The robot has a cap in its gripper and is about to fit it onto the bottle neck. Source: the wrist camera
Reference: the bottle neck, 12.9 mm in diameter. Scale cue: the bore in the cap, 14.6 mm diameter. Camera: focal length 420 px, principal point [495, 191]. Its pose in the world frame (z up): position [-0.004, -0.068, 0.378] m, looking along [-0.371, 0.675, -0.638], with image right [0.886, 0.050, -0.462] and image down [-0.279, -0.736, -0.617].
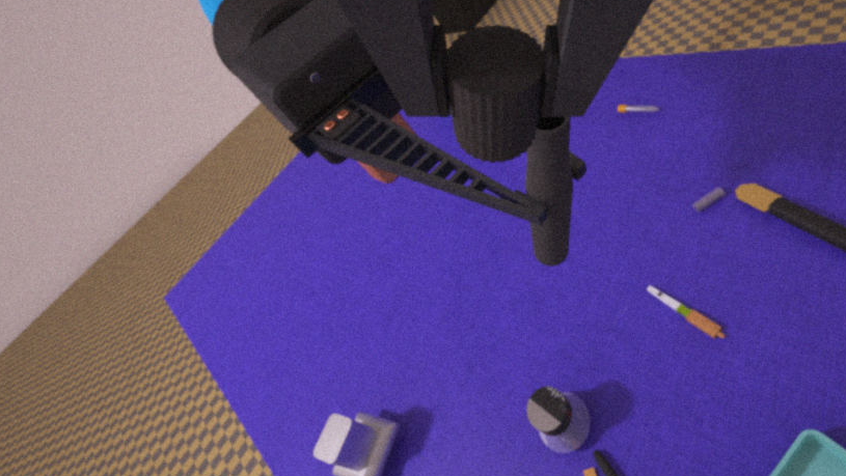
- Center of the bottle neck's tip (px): [546, 114]
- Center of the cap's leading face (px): [495, 128]
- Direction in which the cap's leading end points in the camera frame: [0.00, 0.49, 0.87]
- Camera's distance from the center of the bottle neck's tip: 11.7 cm

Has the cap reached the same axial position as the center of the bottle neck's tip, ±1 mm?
No
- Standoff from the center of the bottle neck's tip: 12.0 mm
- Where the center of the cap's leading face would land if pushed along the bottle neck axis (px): [501, 156]
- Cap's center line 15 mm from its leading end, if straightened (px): [485, 83]

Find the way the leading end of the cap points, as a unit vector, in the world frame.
[-0.46, 0.22, -0.86]

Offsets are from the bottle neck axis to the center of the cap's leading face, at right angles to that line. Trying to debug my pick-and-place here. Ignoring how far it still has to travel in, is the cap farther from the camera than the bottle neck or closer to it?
Closer

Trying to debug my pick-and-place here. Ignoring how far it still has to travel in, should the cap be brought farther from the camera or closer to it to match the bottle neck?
Farther

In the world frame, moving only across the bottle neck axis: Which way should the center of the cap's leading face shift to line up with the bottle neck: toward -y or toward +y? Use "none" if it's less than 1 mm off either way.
+y

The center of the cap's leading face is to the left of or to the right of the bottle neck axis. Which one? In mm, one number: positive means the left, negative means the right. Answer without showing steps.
13.2

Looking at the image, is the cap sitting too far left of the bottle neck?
Yes

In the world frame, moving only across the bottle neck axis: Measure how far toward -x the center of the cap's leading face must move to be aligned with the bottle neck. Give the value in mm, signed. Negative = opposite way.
-12.6

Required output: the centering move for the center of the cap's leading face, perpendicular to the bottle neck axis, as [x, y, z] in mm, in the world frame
[12.6, 12.5, -1.5]

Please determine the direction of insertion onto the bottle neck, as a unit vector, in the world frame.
[-0.34, 0.24, -0.91]

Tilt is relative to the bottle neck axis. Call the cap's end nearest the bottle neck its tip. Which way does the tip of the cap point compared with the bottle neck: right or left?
Left
